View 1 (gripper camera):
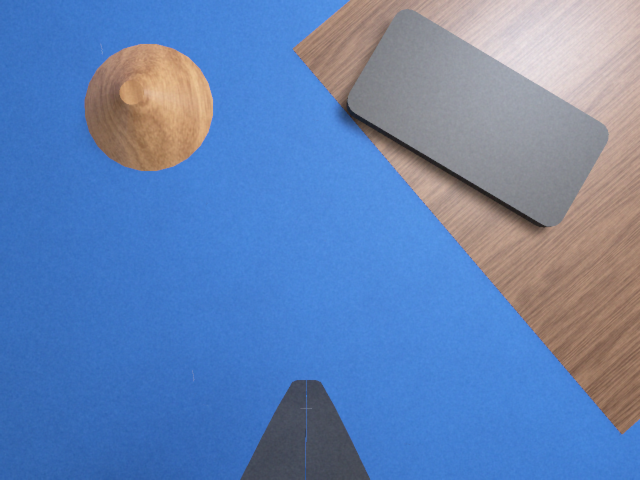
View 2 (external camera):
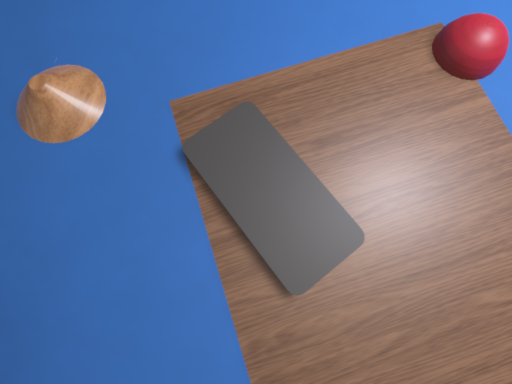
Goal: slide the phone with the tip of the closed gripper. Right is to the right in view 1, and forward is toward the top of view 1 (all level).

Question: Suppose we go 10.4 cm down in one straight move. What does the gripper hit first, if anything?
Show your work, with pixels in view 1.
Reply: Path of the gripper's tip: [306, 383] to [307, 332]
Height above the table: 12.3 cm to 1.9 cm
Nothing is in the way.
Answer: Nothing
